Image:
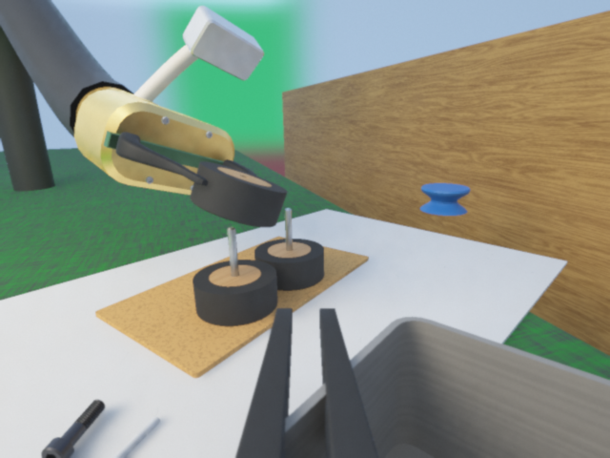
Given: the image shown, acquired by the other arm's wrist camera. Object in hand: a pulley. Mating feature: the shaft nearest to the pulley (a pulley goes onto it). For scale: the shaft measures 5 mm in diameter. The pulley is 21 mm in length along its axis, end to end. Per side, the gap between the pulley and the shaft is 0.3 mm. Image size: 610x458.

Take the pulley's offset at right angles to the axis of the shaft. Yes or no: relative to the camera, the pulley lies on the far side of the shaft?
No

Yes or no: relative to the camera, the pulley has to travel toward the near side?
No

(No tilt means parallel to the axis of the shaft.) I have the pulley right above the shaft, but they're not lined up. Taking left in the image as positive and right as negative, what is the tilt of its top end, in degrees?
-21°

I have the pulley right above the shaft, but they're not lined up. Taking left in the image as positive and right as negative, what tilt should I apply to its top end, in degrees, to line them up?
21°

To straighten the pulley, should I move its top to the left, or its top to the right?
Top to the left

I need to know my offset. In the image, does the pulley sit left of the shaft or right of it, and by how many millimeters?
Right of it, 2 mm

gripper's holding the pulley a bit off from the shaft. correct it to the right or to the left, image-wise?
to the left

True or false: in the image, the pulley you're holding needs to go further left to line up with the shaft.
True
